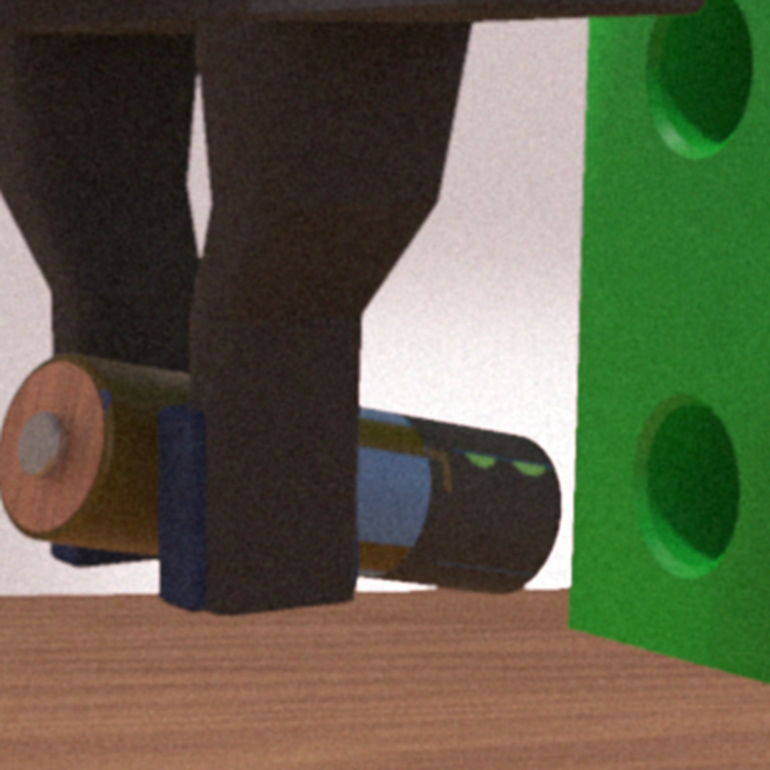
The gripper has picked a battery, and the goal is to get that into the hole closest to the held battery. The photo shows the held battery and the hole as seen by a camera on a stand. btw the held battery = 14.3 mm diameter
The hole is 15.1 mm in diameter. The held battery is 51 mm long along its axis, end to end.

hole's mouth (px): (684, 485)
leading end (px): (508, 514)
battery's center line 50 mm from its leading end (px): (49, 446)
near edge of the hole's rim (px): (733, 482)
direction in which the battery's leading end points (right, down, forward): [0.65, 0.23, 0.73]
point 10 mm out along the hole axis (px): (596, 490)
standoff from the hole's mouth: 19.5 mm
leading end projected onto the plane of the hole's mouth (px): (684, 503)
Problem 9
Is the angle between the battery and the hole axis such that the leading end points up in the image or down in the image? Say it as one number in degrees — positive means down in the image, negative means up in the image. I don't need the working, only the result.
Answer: 8
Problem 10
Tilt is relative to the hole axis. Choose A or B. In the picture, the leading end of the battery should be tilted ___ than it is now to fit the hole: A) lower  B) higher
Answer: B
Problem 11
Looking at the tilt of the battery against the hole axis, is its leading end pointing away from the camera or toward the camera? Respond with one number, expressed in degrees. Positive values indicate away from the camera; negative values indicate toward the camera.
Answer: 13
